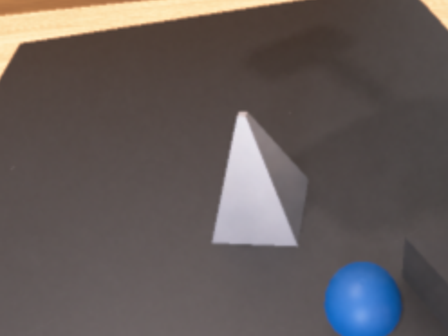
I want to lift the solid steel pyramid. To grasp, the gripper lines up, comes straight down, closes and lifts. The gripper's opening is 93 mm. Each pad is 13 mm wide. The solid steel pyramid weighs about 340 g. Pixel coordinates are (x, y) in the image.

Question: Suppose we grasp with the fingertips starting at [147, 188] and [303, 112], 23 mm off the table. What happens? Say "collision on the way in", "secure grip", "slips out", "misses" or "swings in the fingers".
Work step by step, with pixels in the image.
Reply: Way in: clear.
Between the pads: nothing. They close 2 mm to the side of it.
Answer: misses
